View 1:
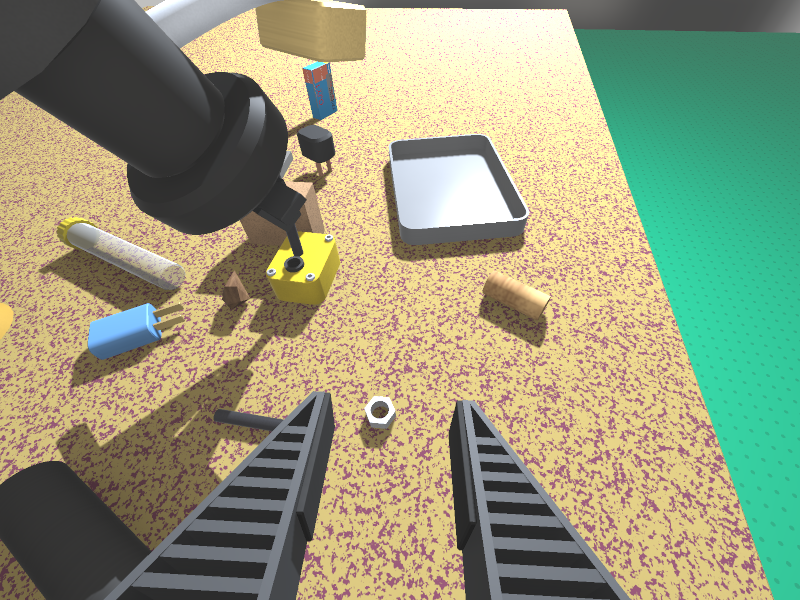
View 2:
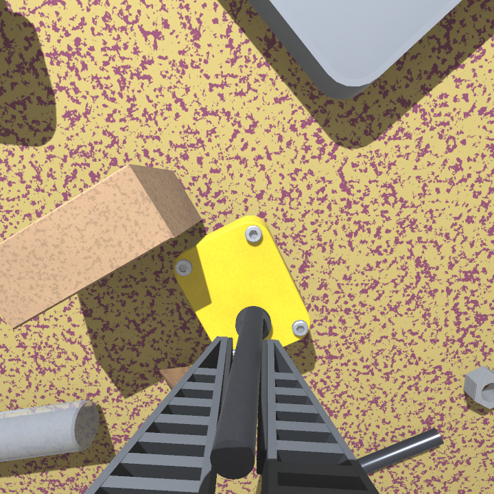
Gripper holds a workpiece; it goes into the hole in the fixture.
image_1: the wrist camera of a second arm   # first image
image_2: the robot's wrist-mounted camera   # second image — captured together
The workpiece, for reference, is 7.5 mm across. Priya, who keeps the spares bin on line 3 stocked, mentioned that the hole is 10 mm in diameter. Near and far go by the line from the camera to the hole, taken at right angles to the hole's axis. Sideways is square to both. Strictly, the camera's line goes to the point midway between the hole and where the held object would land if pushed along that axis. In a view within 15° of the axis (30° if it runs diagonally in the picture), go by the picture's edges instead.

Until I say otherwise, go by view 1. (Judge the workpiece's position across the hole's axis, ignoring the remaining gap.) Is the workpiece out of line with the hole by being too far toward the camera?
No
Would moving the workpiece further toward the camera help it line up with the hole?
Yes
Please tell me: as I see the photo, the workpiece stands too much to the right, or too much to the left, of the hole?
Too much to the right
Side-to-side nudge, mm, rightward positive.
-5.5 mm
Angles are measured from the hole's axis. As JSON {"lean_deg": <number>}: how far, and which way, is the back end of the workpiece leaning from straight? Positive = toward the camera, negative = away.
{"lean_deg": -4}
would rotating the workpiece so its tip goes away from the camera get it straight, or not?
yes
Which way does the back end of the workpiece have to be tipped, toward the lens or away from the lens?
Toward the lens
